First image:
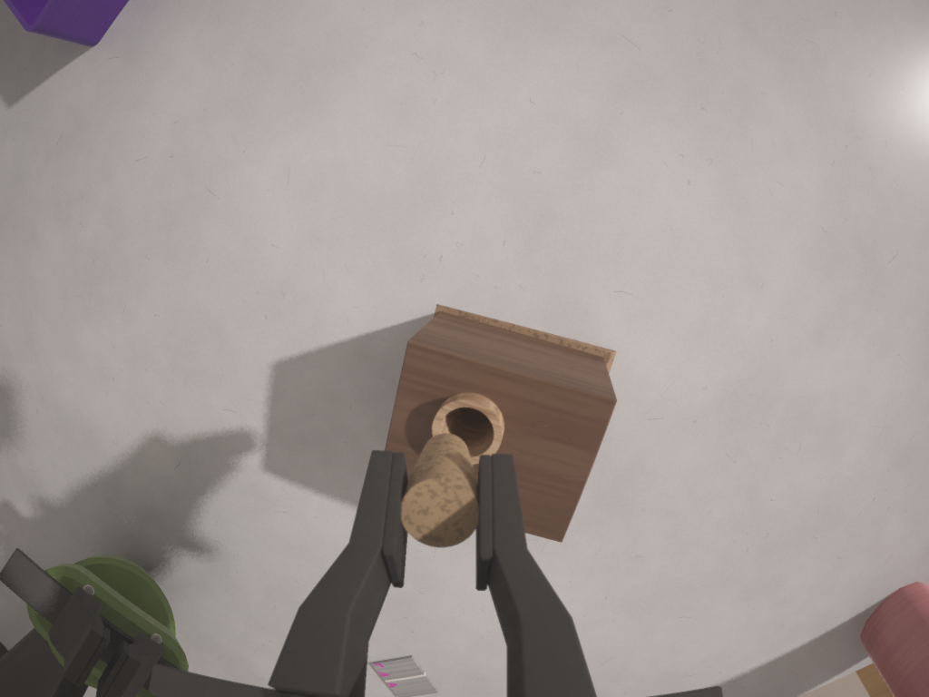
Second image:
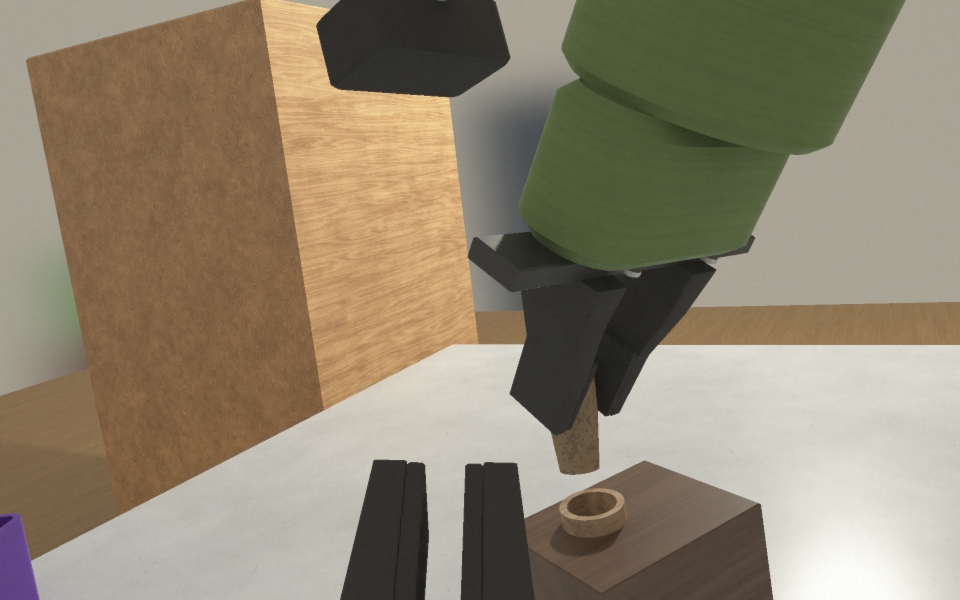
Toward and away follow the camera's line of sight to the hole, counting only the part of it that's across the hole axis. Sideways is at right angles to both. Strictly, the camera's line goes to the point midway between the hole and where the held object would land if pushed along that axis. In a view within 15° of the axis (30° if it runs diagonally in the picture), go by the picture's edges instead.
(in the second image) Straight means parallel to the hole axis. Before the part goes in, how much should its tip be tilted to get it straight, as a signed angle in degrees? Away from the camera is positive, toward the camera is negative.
+10°
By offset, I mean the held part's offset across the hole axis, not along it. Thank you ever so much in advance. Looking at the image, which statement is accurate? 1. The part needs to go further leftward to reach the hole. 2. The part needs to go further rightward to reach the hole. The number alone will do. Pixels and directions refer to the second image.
2
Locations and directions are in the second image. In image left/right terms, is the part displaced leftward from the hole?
Yes
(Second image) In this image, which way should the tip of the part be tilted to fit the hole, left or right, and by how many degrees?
Right, 2 degrees
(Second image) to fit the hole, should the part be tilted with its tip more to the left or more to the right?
right
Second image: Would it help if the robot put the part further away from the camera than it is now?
Yes
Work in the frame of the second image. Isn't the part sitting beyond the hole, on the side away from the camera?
No
